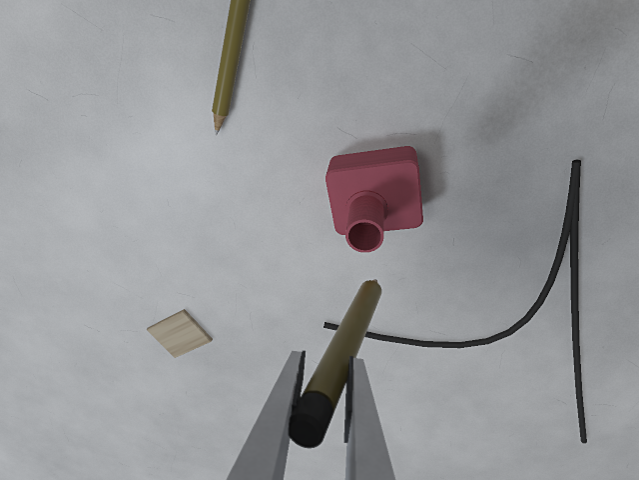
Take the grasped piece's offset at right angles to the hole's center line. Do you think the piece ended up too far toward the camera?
No
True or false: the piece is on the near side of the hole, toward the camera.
False
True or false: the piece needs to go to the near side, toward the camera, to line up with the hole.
True
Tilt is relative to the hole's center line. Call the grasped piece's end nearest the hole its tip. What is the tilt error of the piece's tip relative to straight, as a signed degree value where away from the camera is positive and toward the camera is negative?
+16°
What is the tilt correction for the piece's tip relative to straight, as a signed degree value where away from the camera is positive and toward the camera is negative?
-16°
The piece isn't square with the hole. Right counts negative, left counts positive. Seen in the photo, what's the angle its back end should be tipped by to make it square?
-9°
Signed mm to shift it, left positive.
5.7 mm
